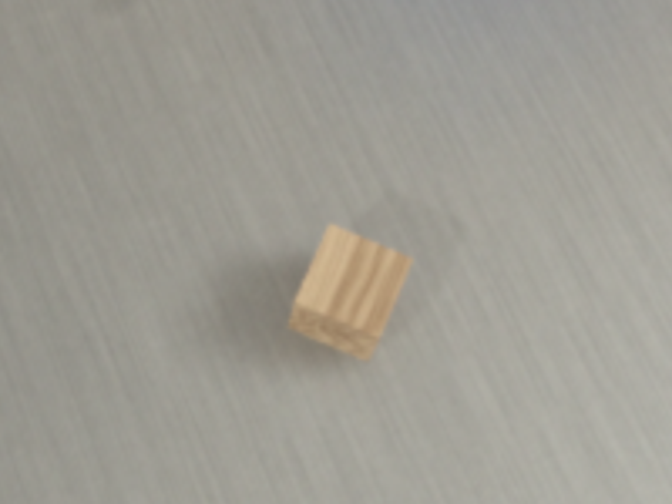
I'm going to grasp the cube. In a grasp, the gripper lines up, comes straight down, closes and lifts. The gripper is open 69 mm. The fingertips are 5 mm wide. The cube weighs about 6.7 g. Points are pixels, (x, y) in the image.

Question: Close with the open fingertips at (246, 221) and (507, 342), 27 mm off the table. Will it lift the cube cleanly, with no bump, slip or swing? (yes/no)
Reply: no
